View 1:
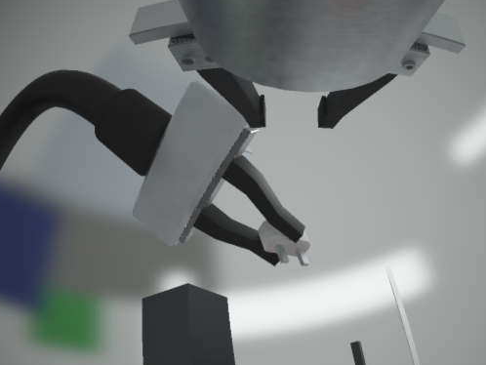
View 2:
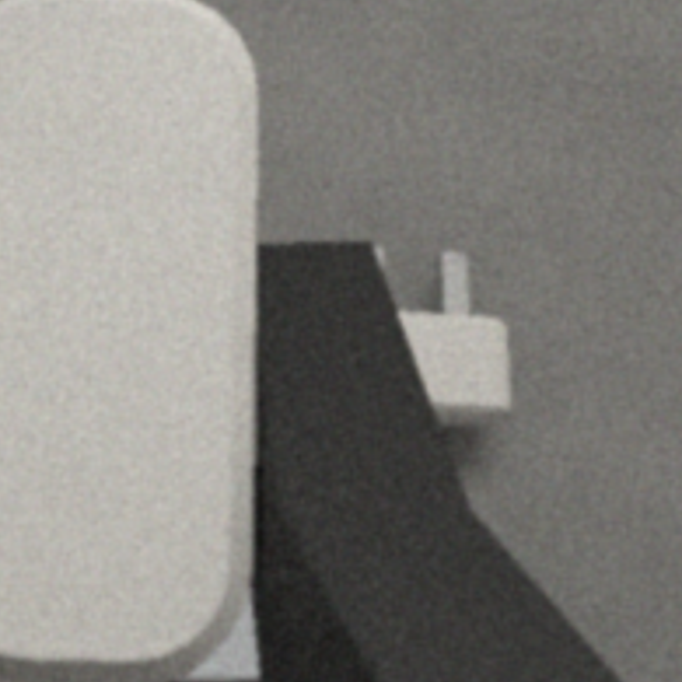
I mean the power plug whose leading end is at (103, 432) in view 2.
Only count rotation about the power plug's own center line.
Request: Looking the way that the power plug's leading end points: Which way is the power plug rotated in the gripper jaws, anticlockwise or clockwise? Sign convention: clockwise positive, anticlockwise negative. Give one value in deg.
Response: 3

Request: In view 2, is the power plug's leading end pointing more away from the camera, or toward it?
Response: Away

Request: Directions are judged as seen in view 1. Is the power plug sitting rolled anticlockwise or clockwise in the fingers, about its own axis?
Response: Anticlockwise

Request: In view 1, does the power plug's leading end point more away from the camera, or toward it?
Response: Toward

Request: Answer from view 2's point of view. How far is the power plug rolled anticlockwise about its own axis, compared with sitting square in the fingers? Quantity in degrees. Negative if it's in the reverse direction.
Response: -3
